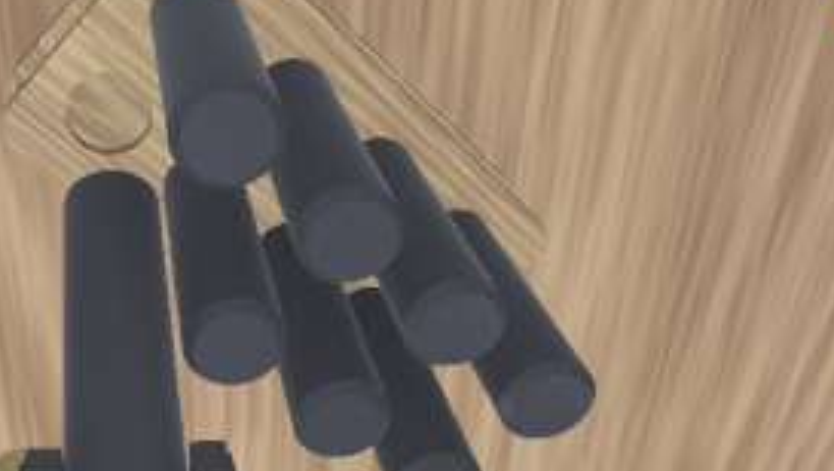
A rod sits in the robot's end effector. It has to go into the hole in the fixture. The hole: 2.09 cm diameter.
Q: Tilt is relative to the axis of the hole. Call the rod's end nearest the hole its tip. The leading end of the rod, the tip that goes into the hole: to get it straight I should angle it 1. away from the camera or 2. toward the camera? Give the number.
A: 1

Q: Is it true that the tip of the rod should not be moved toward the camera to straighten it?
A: Yes

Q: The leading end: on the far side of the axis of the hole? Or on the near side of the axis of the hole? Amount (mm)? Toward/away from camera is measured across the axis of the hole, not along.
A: 7.6 mm to the far side

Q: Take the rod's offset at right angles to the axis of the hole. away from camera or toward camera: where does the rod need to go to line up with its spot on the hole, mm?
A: toward camera, 7.6 mm
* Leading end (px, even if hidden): [111, 202]
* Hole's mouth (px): [109, 114]
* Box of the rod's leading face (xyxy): [72, 171, 149, 230]
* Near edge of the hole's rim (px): [108, 71]
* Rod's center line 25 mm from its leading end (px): [115, 283]
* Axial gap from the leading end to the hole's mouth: 31.3 mm
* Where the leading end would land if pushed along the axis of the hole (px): [109, 144]
